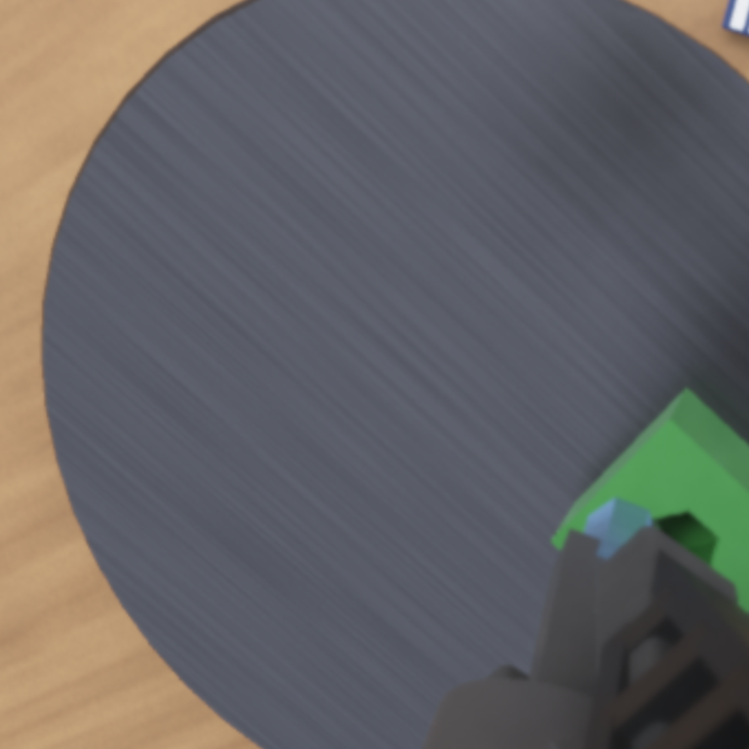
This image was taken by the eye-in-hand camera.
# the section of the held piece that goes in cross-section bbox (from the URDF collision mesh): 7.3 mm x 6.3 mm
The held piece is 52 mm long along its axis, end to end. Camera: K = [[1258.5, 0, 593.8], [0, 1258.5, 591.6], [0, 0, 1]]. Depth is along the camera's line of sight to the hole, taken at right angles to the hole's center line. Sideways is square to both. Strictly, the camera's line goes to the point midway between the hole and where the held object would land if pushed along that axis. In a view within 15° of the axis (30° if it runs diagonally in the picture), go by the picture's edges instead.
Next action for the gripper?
Swing the held piece's rear end 6 degrees left and 2 degrees toward the camera, pivoting on its tip. Roll it 20 degrees clockwise, as seen from its rear end. Shift the held piece 6.4 mm right and 2.4 mm away from the camera. Then slide it straight in.
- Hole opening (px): (679, 547)
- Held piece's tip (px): (622, 527)
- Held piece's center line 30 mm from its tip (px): (582, 691)
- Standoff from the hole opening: 6.6 mm
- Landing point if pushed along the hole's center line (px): (634, 504)
